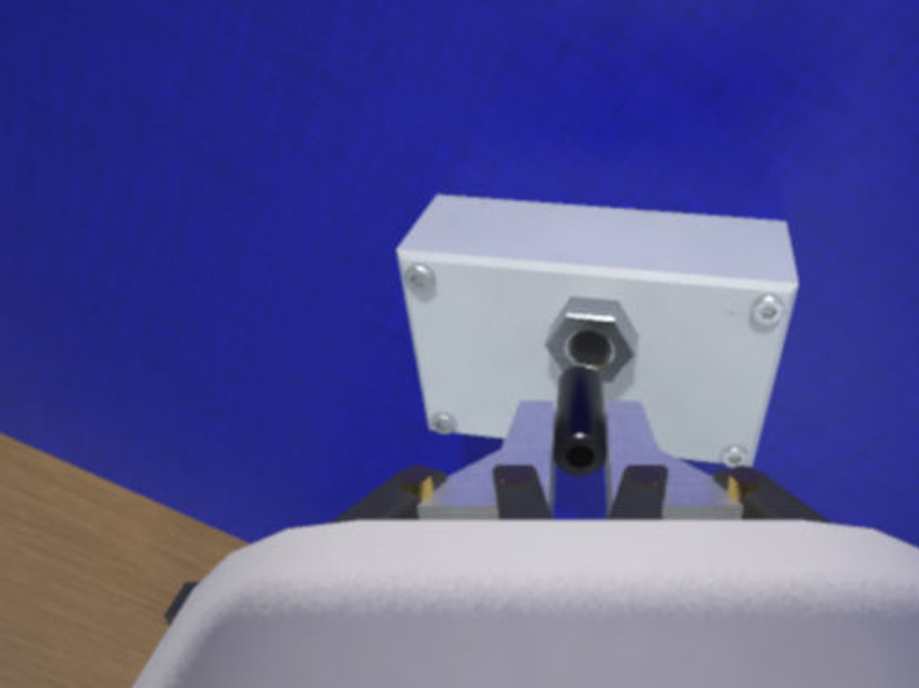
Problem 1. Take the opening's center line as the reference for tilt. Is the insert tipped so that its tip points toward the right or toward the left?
Its tip points toward the left.
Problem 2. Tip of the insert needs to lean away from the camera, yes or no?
No
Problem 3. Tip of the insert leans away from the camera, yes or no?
Yes
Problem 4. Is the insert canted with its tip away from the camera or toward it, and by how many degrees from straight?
Tip away from the camera, 9°
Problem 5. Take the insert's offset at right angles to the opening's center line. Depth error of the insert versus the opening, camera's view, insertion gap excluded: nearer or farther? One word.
nearer
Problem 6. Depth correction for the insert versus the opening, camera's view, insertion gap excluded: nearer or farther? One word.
farther
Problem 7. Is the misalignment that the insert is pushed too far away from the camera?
No
